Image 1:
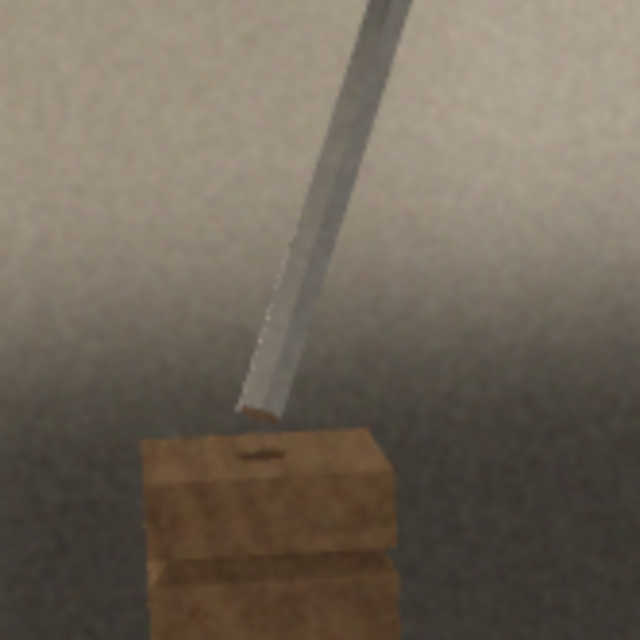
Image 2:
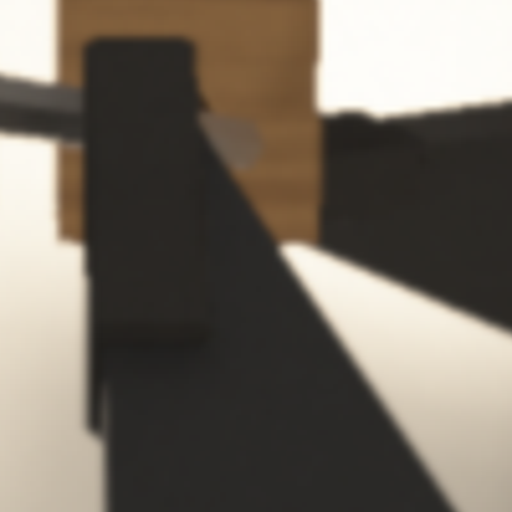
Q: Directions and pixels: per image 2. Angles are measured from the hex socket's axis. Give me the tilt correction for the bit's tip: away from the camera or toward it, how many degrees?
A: Toward the camera, 25°
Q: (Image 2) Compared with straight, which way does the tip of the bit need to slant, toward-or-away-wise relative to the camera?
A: Toward the camera
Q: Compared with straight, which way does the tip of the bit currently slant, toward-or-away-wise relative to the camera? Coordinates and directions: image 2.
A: Away from the camera
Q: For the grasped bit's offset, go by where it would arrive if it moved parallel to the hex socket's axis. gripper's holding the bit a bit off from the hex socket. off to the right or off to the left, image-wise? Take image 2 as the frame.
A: to the right
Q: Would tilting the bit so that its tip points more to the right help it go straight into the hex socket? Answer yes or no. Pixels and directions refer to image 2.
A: no
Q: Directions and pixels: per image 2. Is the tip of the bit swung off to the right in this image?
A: Yes.
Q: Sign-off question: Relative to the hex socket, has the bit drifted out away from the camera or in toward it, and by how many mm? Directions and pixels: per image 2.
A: Out away from the camera, 0.8 mm
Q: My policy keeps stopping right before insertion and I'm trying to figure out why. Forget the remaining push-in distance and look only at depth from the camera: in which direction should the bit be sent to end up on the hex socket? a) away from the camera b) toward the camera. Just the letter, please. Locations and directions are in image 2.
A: b
